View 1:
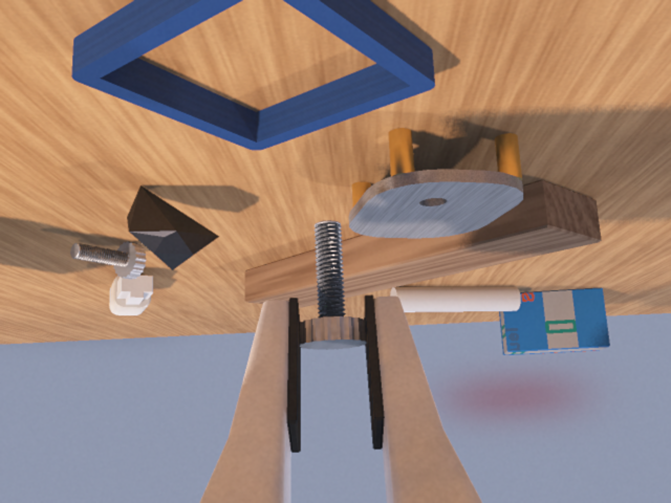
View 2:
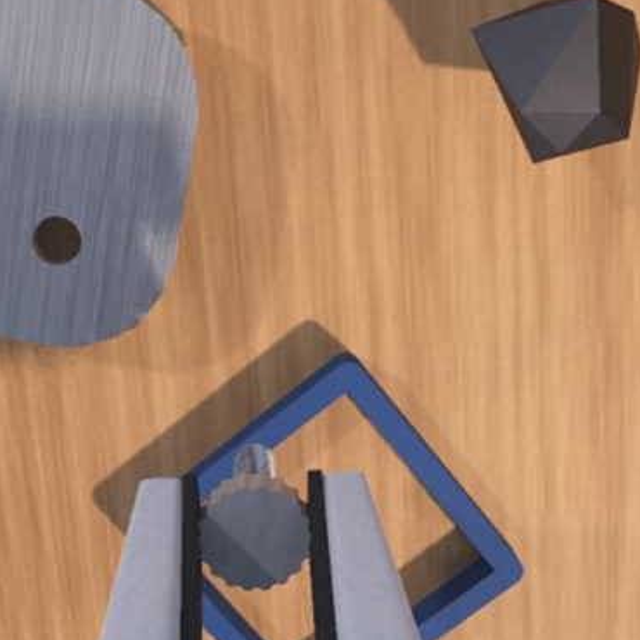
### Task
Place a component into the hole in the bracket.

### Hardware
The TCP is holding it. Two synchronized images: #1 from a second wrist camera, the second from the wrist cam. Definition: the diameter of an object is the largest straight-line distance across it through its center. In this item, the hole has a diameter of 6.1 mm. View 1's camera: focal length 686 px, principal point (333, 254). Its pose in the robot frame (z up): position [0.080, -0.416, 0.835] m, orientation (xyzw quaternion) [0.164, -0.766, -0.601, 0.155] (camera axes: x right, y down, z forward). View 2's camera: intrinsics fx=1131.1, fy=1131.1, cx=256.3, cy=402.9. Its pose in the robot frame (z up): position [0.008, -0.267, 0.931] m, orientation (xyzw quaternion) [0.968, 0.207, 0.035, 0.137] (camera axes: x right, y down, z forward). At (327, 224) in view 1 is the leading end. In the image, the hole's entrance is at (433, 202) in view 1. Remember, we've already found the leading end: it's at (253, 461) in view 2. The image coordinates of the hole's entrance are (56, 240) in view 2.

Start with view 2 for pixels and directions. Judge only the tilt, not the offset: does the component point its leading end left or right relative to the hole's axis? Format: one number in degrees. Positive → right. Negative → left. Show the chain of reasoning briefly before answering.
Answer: Leading end at (253, 461)
20 mm back along its center line: (254, 531)
If it were straight, that would be at (255, 524)
The difference has a component of 0.8 px left
At about 9.54 px/mm, that's 0.8 / 9.54 = 0.1 mm
Its rear end leans asin(0.1 / 20) = 0° that way
=> 0
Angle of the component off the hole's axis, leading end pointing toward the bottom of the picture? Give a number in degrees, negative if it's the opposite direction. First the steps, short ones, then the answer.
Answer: Leading end at (253, 461)
20 mm back along its center line: (254, 531)
If it were straight, that would be at (255, 524)
The difference has a component of 7.3 px toward the bottom of the picture
At about 8.86 px/mm, that's 7.3 / 8.86 = 0.8 mm
Its rear end leans asin(0.8 / 20) = 2° that way, so its leading end points toward the top of the picture
=> -2
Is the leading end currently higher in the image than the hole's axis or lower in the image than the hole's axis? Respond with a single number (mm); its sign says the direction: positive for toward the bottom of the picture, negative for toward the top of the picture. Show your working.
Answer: Leading end at (253, 461), hole at (56, 240)
Gap along the axis ≈ 11.5 mm
Pushed straight in, it lands at (253, 432)
Its miss has a component of 192.2 px toward the bottom of the picture
Scale that way ≈ 7.62 px/mm
Offset = 192.2 / 7.62 = 25.2 mm
=> 25.2
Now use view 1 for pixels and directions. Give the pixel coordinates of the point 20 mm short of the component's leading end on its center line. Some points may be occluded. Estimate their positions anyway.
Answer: (332, 333)
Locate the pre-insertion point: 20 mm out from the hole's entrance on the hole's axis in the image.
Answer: (440, 290)
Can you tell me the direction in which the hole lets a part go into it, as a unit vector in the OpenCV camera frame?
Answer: [-0.04, -0.97, 0.23]
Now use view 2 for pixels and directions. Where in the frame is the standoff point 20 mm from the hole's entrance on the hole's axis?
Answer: (27, 267)
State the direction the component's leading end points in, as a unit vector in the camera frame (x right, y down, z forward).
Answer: [-0.01, -0.32, 0.95]
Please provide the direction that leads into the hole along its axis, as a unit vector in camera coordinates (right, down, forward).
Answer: [-0.01, -0.28, 0.96]
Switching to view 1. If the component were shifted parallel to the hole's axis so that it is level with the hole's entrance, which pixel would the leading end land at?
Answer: (325, 164)
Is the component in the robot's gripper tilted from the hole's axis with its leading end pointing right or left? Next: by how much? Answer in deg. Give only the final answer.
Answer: left, 1°
